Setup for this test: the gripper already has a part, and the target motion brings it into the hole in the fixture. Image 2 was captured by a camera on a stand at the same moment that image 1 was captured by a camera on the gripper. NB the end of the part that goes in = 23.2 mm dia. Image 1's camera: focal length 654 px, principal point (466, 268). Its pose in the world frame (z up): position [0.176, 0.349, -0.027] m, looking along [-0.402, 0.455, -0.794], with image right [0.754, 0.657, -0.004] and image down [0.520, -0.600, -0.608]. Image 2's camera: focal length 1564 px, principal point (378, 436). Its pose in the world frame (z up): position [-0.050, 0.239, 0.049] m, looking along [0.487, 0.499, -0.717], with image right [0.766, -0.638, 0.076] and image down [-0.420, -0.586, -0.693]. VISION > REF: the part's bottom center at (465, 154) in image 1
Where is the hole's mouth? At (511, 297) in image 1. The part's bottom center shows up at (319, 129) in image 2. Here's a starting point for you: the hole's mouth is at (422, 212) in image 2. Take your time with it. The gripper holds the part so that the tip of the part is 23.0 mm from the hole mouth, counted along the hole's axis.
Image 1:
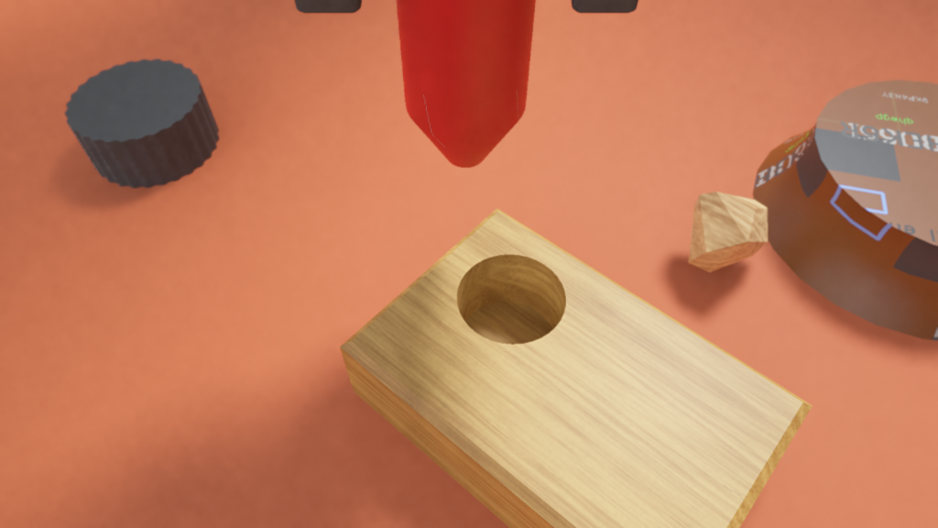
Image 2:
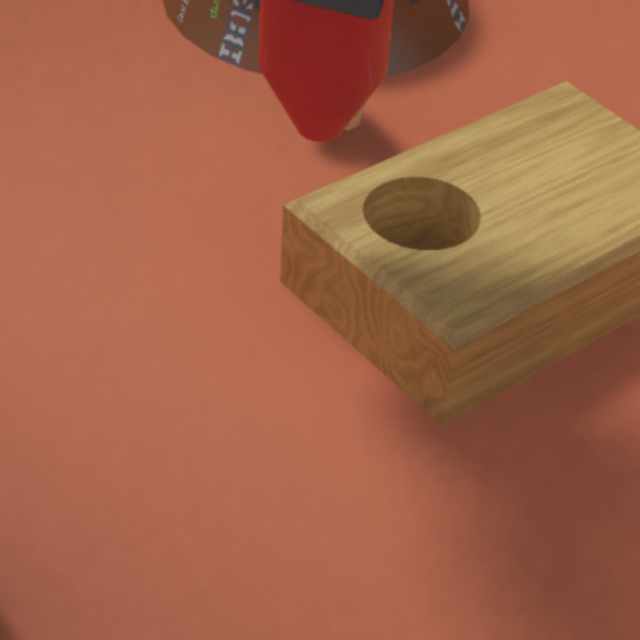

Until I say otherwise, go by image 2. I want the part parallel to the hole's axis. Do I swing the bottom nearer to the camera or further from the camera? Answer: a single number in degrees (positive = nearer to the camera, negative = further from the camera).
-0.4
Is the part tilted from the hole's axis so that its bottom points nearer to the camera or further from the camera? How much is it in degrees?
Nearer, 0.4°
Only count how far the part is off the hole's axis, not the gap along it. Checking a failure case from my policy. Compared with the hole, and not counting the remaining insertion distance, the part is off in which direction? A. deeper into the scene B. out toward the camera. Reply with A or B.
B
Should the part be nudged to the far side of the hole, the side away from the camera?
Yes
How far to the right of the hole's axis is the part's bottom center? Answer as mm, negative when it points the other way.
-21.3
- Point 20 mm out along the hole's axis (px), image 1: (516, 238)
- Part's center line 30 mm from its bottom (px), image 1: (465, 24)
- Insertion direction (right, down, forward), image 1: [0.00, 0.61, 0.79]
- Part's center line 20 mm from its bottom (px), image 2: (324, 34)
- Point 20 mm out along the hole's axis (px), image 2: (432, 129)
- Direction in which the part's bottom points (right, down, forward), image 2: [-0.08, 0.70, 0.71]
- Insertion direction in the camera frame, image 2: [-0.08, 0.69, 0.72]
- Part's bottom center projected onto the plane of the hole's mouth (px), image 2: (313, 226)
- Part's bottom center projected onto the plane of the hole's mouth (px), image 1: (466, 226)
